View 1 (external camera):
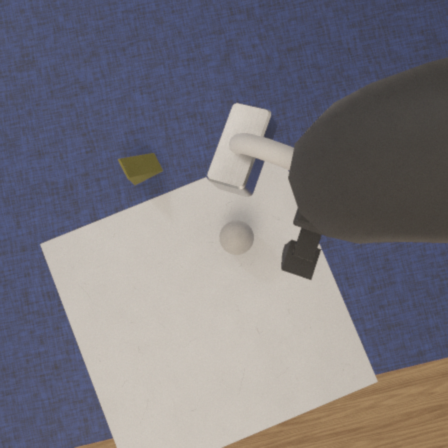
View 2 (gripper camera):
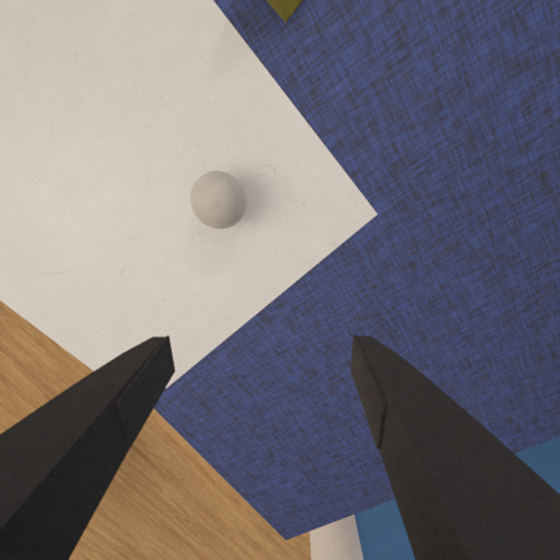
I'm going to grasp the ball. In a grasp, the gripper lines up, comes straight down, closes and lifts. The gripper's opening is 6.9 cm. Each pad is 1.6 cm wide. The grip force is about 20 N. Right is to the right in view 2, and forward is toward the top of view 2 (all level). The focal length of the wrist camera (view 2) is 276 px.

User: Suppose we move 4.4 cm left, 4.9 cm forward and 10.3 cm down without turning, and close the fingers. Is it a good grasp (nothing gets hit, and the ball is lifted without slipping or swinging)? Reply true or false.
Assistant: true

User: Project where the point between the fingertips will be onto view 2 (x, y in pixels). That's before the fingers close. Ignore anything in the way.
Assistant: (208, 202)

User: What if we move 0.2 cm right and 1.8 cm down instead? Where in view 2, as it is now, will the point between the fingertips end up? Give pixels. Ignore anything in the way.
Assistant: (268, 330)

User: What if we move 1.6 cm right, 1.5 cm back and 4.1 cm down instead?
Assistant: (298, 332)

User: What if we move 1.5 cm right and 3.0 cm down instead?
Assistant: (298, 317)

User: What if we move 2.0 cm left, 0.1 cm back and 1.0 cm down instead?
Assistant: (216, 341)

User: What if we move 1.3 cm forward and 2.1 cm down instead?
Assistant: (264, 301)

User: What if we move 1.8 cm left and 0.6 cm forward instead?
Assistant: (213, 338)

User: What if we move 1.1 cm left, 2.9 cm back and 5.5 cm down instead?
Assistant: (251, 341)
